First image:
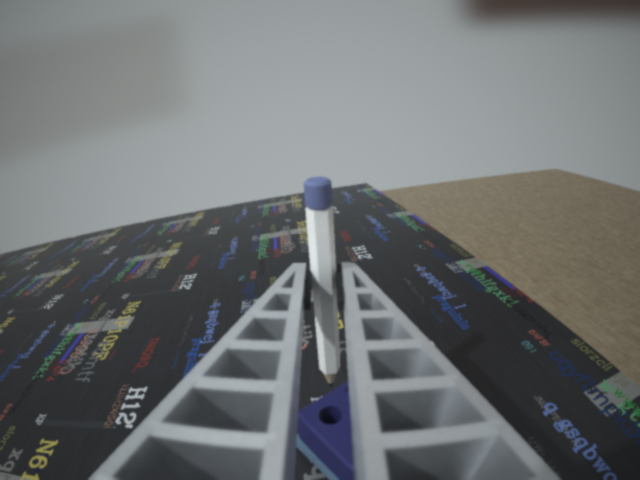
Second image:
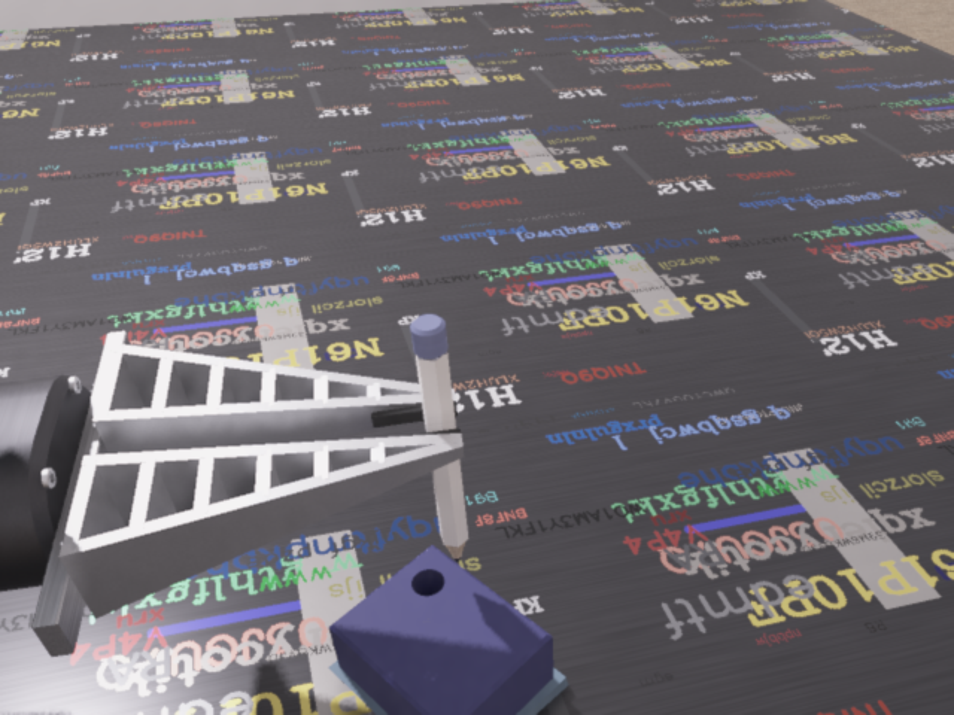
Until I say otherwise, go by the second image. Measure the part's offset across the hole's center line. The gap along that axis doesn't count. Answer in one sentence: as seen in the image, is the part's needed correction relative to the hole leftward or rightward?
Its needed correction is leftward.

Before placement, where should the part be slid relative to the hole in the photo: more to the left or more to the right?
It should be slid more to the left.
